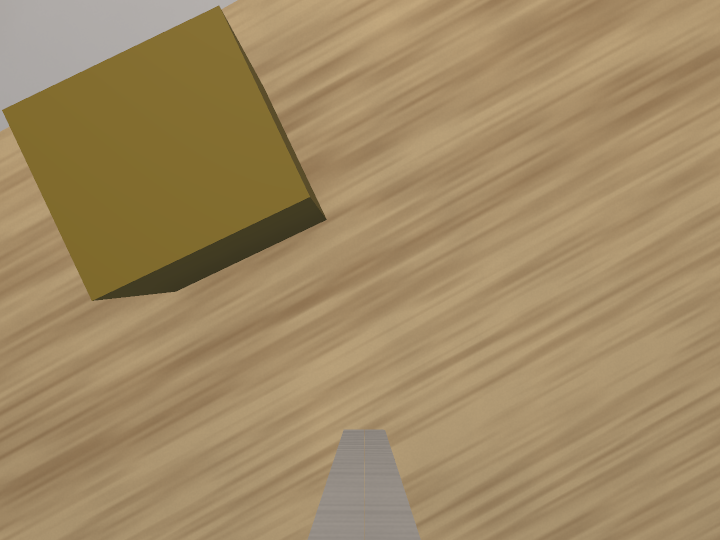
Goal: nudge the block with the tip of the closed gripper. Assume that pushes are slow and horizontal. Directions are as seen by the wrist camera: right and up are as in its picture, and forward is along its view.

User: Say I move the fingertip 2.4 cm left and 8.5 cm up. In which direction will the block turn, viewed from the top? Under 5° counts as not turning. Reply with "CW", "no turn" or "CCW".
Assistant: CCW

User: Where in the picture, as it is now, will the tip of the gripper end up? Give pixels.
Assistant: [285, 158]

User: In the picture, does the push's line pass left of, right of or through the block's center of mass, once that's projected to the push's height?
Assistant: Right of it
